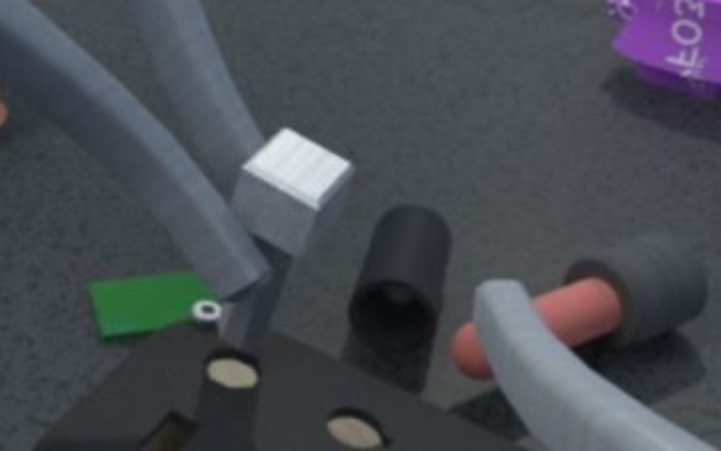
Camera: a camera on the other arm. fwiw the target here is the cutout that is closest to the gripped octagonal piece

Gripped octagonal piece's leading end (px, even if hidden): (242,331)
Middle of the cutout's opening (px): (233,367)
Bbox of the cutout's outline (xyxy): [206, 349, 261, 385]
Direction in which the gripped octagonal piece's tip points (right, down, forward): [-0.20, 0.74, 0.64]
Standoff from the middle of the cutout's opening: 4 mm
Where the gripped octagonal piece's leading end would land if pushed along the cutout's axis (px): (239,347)
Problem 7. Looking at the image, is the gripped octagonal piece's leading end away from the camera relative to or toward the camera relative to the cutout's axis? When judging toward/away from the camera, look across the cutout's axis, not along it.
Away
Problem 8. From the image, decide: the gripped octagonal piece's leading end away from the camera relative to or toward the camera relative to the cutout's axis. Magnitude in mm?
Away, 6 mm
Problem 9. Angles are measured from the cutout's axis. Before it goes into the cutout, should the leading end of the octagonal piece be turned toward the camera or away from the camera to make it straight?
toward
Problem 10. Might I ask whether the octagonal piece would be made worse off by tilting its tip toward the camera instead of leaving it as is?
No
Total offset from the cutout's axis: 6 mm
